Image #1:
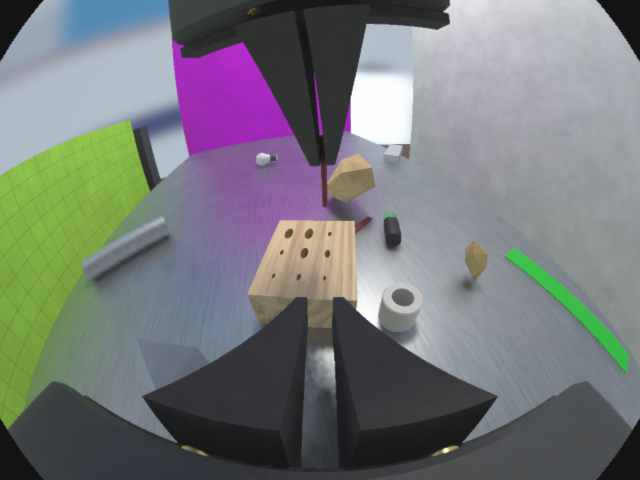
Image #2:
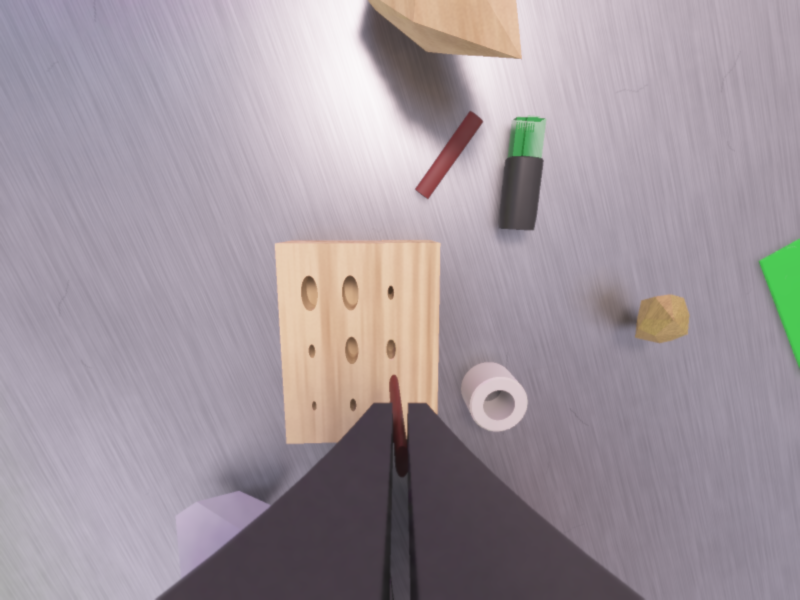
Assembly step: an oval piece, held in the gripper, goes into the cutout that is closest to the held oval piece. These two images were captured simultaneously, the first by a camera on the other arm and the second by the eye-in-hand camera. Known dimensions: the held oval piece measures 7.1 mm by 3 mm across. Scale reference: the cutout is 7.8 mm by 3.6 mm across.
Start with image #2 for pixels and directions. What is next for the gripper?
It's lined up and straight, so slide it straight in.
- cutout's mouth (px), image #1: (327, 253)
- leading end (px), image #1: (325, 204)
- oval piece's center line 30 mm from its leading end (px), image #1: (323, 150)
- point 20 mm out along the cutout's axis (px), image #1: (326, 226)
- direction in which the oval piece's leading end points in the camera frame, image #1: [0.04, 0.81, 0.59]
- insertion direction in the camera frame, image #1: [0.05, 0.81, 0.58]
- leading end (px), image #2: (393, 385)
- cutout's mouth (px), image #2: (391, 349)
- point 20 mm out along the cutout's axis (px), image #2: (392, 368)
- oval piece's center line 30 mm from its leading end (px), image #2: (399, 440)
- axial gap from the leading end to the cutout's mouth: 34.5 mm
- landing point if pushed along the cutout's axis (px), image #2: (390, 349)
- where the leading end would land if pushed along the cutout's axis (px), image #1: (327, 253)

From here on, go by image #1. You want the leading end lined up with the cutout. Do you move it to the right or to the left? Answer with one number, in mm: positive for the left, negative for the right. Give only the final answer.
-0.2
